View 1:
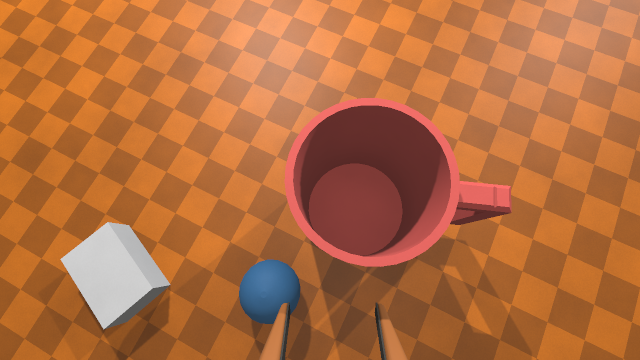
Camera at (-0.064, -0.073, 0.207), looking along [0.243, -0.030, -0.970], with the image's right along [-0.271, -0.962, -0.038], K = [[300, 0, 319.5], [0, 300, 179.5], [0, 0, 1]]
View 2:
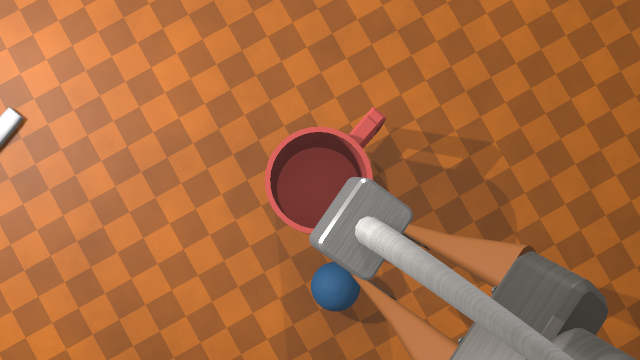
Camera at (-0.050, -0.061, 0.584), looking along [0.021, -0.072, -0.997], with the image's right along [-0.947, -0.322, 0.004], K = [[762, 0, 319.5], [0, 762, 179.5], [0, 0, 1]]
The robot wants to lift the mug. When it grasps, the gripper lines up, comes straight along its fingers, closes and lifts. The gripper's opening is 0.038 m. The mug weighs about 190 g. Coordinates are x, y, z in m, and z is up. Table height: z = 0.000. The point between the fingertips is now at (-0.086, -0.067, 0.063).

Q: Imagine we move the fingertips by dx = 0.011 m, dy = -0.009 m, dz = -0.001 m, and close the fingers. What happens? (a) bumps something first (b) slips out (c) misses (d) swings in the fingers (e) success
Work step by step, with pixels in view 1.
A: Open fingertips: (303, 276) and (385, 276)
Their height above the table: 0.062 m
Way in: clear.
Between the pads: nothing. They close 0.004 m short of it.
Answer: c
